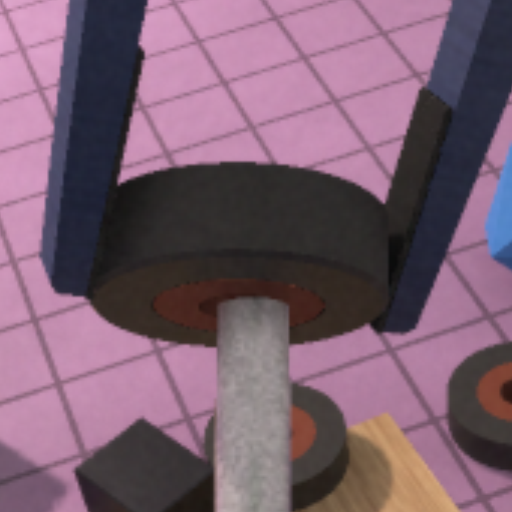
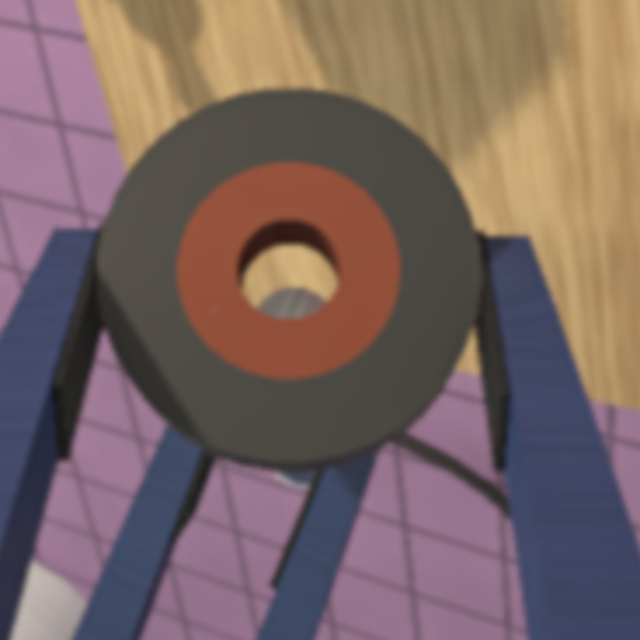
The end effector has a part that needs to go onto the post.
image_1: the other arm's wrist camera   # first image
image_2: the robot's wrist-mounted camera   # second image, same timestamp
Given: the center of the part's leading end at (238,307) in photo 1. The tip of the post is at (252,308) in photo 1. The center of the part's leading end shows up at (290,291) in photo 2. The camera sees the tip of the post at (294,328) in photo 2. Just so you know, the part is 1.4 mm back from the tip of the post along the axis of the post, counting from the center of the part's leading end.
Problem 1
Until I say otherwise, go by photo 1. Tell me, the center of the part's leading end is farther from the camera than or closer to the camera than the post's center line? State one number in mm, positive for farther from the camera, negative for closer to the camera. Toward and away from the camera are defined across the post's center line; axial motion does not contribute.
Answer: 3.6

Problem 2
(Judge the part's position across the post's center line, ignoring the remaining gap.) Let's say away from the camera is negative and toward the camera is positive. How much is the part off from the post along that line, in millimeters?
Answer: -3.6 mm

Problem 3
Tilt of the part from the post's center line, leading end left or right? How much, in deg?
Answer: left, 0.3°

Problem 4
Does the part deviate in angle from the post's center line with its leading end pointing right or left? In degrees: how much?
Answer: left, 0.3°

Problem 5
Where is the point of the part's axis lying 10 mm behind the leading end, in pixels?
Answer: (239,238)

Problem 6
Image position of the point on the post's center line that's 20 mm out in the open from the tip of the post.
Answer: (252,170)

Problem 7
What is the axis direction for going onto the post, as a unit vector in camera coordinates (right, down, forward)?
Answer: [0.00, 0.98, -0.19]

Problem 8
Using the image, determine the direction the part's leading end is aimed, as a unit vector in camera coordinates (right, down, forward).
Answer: [0.00, 0.98, -0.19]

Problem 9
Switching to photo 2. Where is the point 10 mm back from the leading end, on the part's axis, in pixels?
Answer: (288,273)

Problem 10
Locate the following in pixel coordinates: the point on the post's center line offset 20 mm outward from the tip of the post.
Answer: (290,293)

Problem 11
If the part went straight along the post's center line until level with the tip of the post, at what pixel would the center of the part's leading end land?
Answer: (290,294)

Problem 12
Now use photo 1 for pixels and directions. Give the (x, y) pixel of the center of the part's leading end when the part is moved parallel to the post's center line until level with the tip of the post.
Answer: (238,316)
